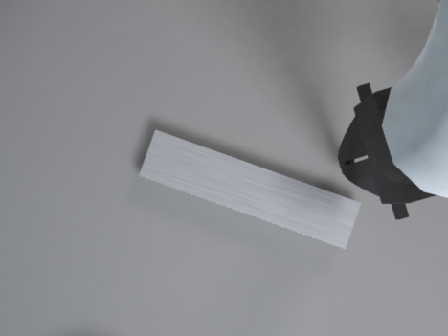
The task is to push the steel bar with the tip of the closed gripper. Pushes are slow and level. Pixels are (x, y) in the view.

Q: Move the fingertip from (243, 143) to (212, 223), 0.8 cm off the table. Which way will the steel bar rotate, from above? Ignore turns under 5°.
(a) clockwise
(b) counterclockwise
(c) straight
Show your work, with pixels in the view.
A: In the view, it goes mostly down.
The center of mass is at (249, 189).
The push's line passes left of the center of mass.
Pushing down, left of the center of mass, turns it counterclockwise.
Answer: b
